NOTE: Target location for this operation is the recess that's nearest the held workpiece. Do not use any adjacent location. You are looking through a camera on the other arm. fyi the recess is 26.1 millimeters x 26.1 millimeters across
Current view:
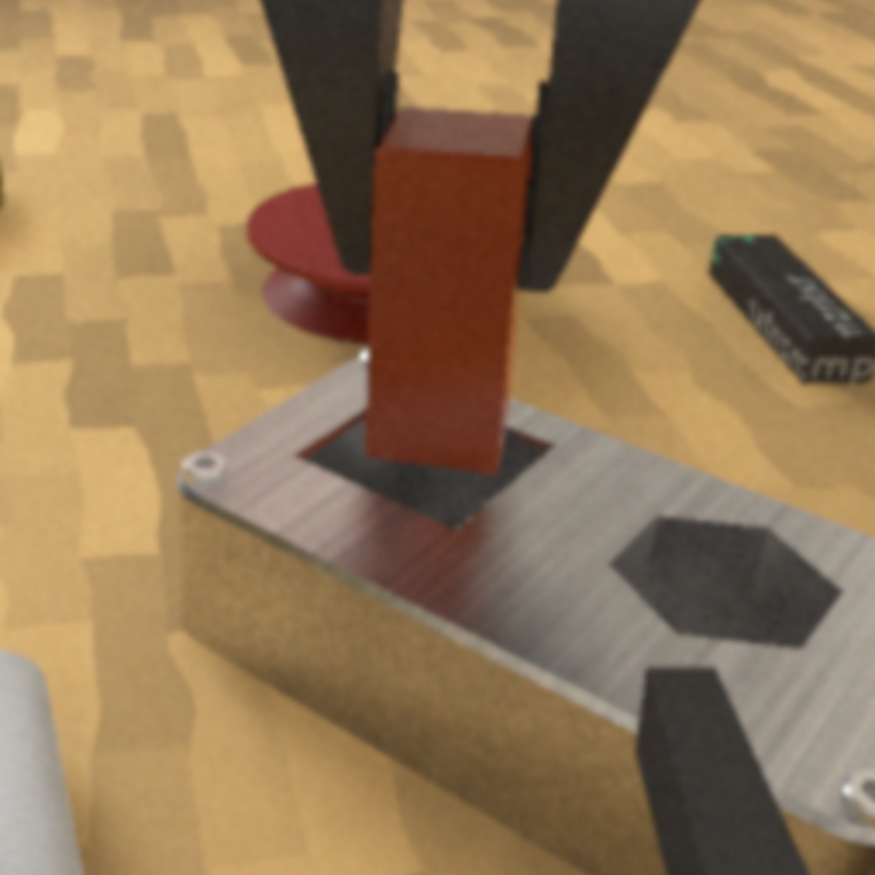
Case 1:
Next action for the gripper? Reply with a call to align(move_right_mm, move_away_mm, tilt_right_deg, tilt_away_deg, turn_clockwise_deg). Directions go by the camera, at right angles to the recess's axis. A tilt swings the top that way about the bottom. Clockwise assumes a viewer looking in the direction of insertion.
align(-1.6, -2.3, 1, -1, 25)
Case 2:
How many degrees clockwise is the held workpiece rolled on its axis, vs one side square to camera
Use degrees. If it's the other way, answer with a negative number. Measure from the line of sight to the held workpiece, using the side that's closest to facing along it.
6
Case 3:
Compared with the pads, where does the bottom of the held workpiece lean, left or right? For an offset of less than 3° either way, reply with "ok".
ok
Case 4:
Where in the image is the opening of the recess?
(426, 450)
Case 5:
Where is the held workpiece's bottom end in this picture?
(438, 434)
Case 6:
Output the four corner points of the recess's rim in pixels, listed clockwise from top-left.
(301, 455), (403, 387), (549, 446), (453, 525)
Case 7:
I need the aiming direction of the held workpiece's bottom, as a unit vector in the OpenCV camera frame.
[0.01, 0.89, 0.46]
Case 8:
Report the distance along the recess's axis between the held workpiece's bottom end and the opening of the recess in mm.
1.5 mm
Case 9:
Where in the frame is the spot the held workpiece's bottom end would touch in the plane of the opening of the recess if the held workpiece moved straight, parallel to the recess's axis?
(437, 443)
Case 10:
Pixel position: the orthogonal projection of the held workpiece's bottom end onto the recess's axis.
(427, 442)
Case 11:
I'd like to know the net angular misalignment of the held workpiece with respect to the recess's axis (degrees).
1°
